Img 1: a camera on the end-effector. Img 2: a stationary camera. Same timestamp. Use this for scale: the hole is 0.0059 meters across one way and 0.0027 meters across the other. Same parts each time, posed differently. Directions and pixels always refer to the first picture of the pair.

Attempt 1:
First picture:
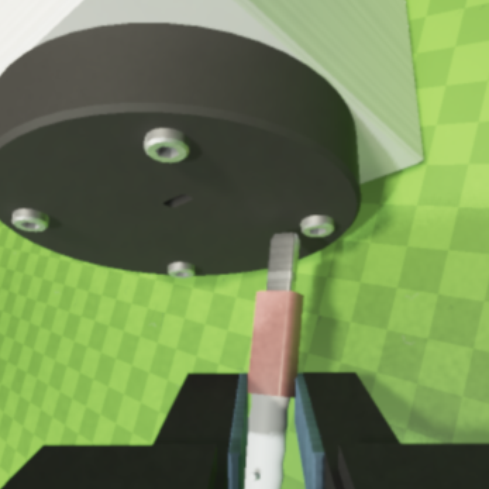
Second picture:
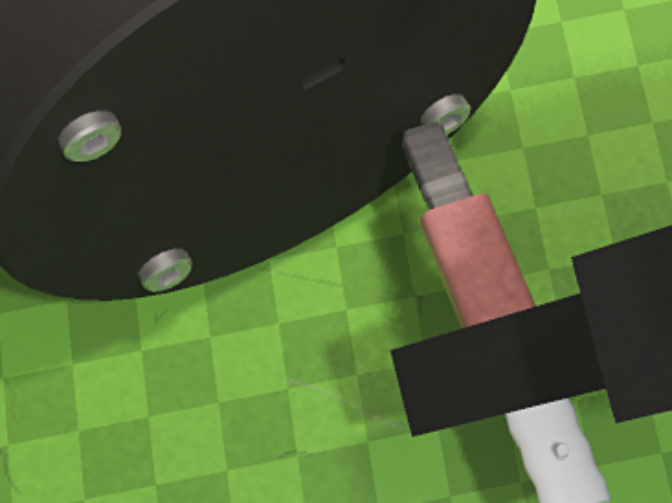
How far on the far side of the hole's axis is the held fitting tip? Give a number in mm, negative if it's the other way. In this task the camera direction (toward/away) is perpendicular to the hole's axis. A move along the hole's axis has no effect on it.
+8

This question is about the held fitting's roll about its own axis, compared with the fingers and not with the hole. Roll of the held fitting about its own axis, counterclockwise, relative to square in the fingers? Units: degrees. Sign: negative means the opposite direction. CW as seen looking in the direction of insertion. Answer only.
+31

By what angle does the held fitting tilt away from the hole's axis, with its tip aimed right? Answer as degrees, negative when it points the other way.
+6

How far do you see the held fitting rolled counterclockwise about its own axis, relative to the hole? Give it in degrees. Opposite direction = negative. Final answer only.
-9

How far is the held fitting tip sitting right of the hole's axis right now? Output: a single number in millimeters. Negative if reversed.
+20

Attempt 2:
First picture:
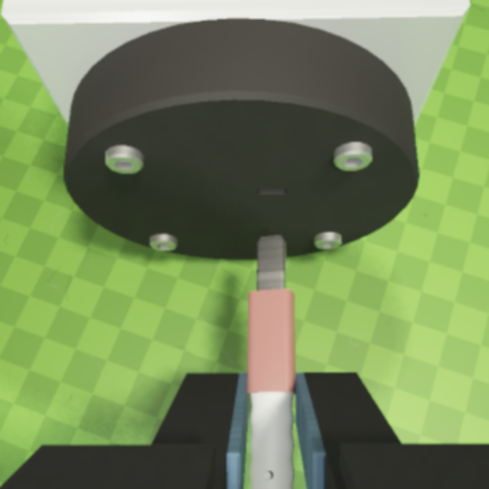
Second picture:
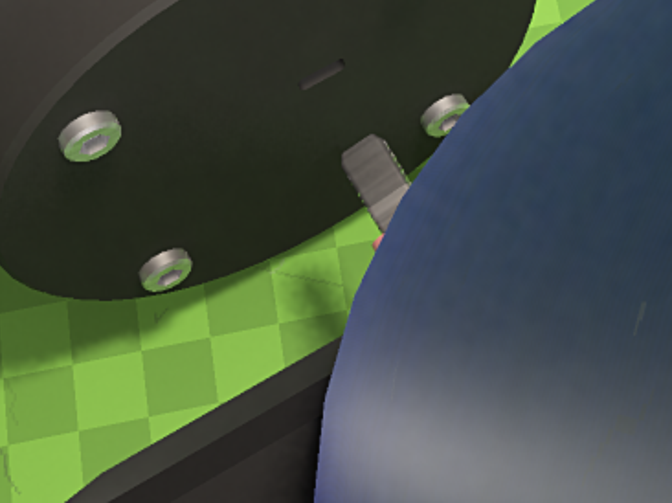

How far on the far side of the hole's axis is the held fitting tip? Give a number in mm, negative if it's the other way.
+4

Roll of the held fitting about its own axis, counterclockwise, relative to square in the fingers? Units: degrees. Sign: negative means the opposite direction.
+14

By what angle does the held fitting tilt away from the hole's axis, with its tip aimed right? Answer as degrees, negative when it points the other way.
+1

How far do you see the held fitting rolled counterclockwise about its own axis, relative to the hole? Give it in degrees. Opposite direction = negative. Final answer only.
+14

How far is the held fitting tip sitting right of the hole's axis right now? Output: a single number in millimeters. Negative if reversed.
0

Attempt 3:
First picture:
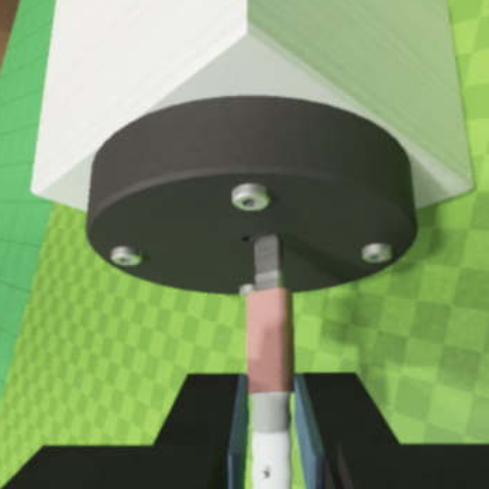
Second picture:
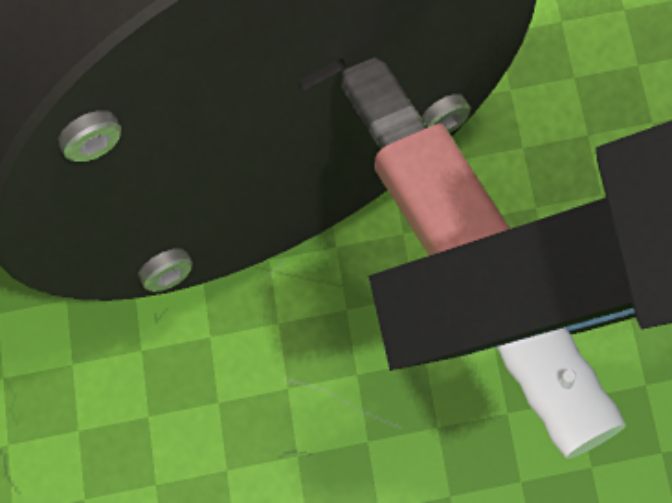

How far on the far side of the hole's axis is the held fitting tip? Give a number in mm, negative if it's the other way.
-3

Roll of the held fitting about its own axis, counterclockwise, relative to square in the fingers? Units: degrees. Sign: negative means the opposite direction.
+32

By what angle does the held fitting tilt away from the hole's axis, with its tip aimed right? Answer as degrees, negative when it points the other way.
0

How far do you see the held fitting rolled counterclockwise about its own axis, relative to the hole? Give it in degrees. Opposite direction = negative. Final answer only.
-13

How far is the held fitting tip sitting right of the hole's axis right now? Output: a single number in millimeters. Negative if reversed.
+3

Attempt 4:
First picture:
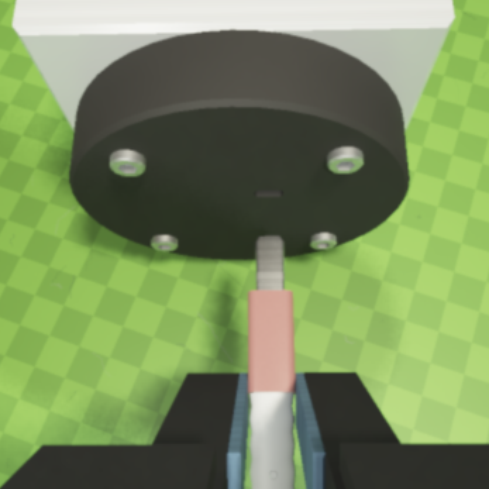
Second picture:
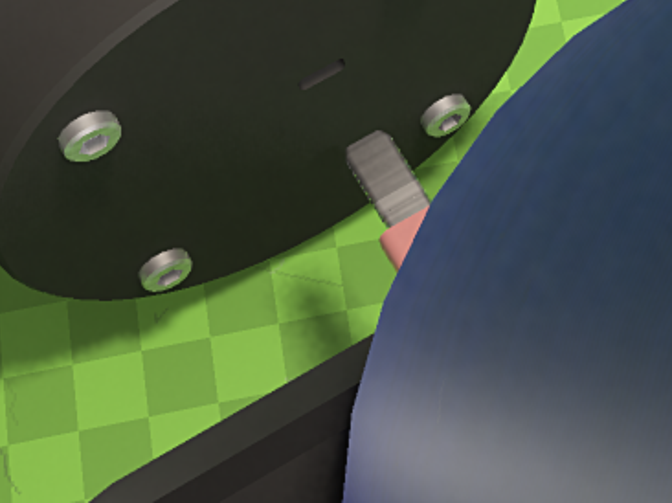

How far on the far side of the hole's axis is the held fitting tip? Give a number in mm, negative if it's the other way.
0

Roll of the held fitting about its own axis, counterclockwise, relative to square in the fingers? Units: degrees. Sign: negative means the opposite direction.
0

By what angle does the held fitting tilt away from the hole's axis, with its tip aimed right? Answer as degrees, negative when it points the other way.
0

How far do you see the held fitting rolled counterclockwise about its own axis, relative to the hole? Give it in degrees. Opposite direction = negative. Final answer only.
0

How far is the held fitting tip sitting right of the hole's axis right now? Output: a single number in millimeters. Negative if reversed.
0
